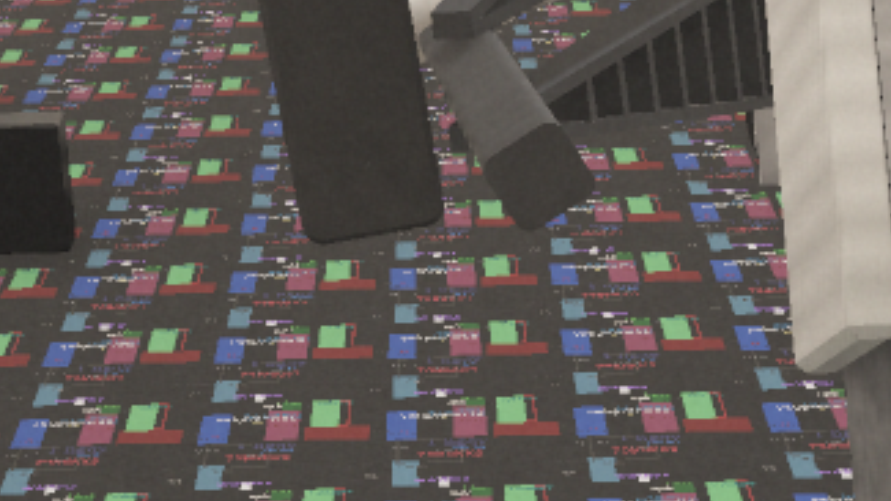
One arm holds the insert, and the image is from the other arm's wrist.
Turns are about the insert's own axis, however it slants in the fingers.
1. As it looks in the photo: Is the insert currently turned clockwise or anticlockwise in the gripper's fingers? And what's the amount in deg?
24 degrees anticlockwise
